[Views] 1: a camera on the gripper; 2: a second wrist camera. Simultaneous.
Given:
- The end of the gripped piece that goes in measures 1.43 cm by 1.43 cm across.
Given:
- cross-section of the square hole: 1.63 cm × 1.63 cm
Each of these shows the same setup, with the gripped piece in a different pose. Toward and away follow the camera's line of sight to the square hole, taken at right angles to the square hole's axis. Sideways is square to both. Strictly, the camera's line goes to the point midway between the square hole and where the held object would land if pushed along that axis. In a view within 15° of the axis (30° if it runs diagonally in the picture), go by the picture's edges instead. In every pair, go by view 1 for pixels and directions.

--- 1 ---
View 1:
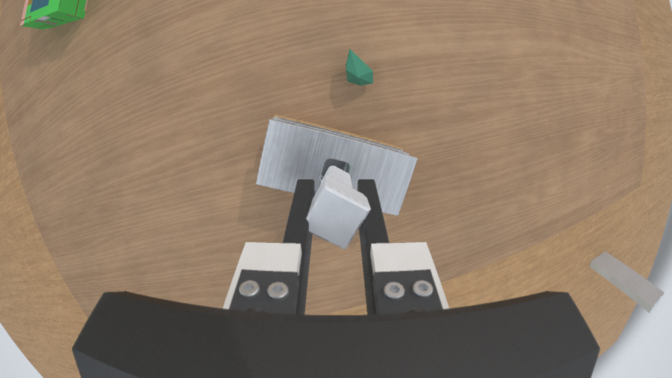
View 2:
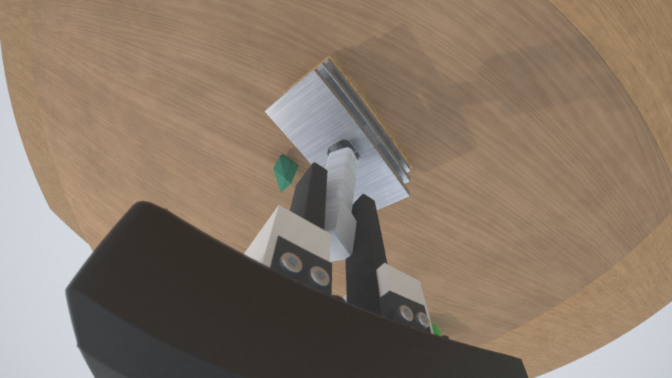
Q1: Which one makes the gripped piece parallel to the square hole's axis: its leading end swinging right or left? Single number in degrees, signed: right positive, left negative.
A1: -5.0
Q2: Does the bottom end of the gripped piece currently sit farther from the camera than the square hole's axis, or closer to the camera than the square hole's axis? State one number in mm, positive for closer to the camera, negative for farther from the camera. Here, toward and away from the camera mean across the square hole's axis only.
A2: -2
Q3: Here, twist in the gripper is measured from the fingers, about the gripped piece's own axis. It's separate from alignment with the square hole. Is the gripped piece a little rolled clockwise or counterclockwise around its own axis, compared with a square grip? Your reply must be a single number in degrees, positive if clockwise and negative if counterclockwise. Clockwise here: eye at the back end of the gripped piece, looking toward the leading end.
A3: 28.6
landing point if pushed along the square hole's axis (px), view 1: (334, 176)

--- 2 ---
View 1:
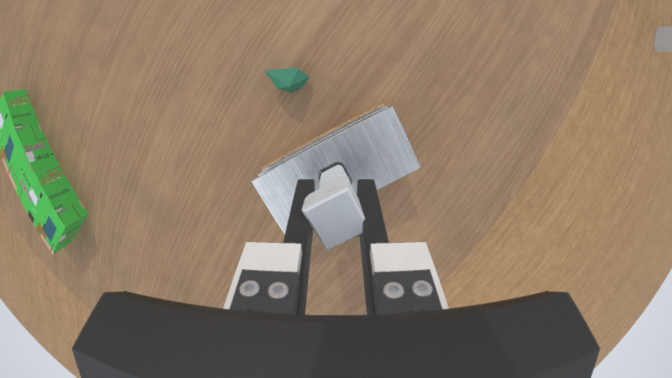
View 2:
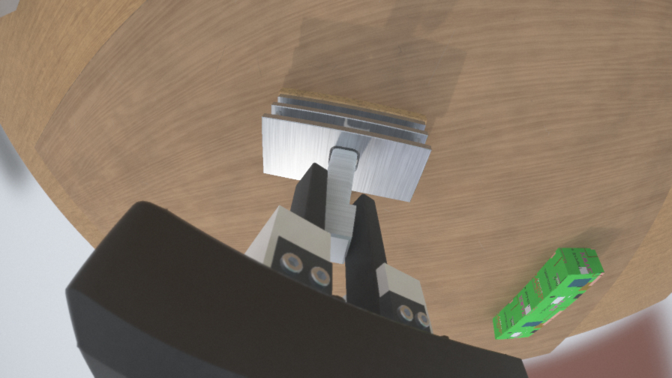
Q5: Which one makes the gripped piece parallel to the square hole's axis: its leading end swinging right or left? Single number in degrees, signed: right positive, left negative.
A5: 0.0
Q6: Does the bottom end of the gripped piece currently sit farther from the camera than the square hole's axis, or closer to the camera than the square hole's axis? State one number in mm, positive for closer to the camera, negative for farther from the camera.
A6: 0
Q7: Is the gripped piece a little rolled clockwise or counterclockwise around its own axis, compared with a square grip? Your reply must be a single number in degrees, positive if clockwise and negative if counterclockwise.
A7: -27.7
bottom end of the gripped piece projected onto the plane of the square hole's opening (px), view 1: (335, 178)
